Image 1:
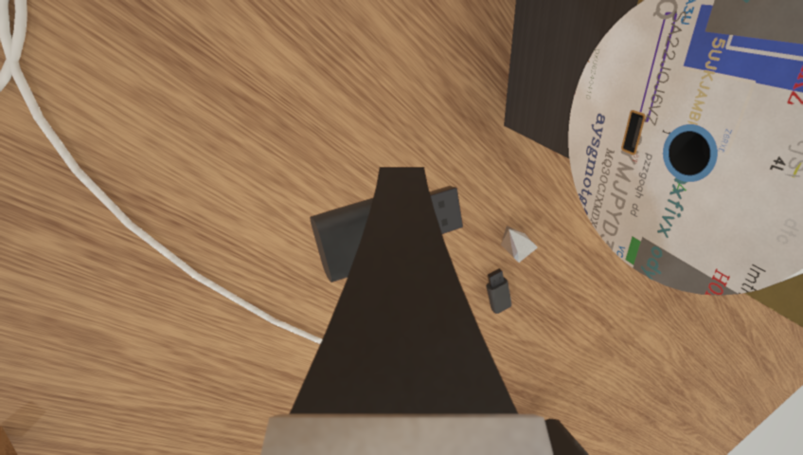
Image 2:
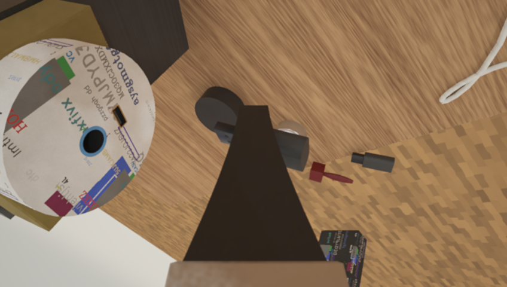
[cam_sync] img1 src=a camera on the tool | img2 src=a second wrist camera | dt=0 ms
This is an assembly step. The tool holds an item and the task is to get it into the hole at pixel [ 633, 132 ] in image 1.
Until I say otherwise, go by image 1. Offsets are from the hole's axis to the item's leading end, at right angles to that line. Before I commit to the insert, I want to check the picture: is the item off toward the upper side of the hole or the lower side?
It's off toward the lower side in the picture.
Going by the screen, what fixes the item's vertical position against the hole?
Bring it higher
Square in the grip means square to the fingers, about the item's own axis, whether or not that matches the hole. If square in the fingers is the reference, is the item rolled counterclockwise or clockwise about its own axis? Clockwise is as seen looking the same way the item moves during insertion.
Counterclockwise
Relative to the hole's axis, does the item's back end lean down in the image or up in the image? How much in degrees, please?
4° down
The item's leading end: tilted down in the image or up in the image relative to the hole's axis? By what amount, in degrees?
4° up
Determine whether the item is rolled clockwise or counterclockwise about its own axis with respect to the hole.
Counterclockwise
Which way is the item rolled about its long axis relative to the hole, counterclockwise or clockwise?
Counterclockwise
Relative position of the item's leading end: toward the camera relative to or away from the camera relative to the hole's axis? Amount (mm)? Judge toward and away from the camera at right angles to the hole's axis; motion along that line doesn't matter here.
5.3 mm away
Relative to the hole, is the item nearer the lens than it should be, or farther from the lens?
Farther
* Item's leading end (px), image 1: (456, 206)
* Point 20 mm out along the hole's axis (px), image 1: (582, 142)
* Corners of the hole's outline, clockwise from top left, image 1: (631, 111), (644, 115), (634, 153), (622, 148)
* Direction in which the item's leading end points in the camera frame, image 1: [0.91, -0.30, 0.30]
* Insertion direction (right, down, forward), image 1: [0.92, -0.22, 0.31]
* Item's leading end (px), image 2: (219, 132)
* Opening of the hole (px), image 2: (119, 116)
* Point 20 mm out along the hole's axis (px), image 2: (149, 125)
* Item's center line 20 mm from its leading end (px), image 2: (259, 142)
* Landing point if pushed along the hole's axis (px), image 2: (110, 100)
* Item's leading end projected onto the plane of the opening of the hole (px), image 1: (625, 167)
